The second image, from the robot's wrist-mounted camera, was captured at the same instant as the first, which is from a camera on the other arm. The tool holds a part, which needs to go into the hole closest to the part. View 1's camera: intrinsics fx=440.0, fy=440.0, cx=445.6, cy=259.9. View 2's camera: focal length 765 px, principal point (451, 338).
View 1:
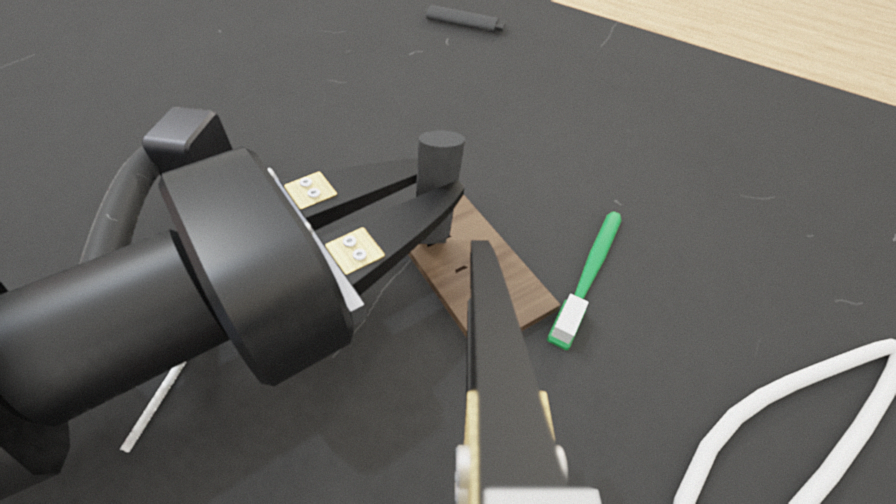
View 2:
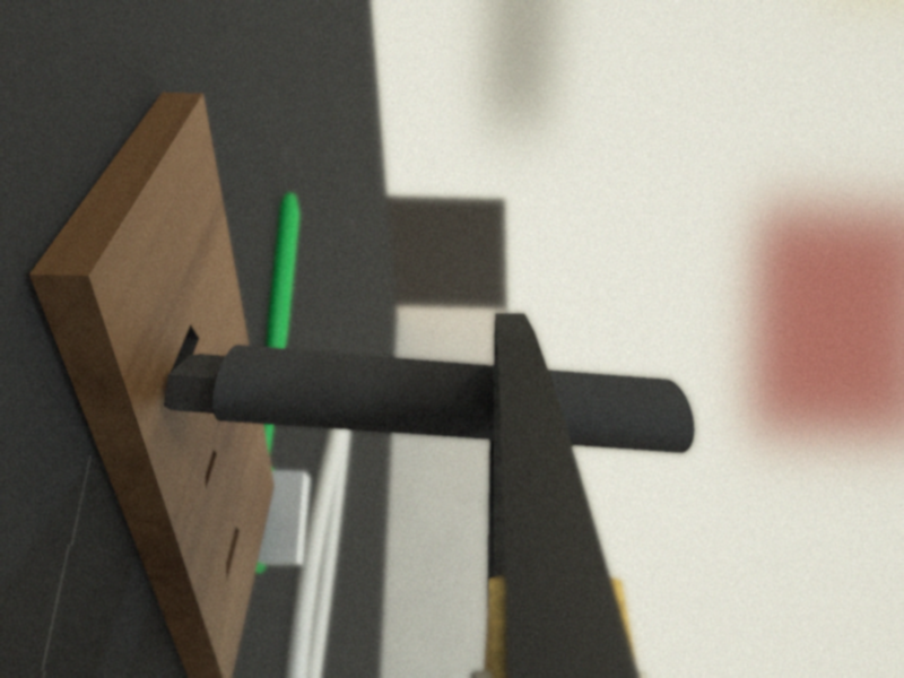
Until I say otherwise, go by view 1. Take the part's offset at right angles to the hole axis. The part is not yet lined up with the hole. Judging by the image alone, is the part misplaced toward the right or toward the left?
Toward the left
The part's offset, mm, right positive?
-3.3 mm
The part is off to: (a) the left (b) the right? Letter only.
a
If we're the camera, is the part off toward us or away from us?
toward us
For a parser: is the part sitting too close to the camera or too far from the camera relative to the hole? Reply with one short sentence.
It is too close to the camera.
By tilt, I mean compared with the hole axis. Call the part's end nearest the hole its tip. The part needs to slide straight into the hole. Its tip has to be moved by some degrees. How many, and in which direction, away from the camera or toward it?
3.6 degrees, toward the camera.
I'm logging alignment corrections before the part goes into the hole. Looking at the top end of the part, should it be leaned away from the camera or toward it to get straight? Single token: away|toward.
away
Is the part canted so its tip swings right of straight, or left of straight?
Left
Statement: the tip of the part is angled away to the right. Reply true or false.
false
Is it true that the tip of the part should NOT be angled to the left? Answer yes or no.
yes
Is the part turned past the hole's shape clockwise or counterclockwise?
clockwise
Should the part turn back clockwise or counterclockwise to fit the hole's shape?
counterclockwise
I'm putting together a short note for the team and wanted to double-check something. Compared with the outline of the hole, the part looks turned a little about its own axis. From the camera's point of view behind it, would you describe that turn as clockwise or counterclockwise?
Clockwise
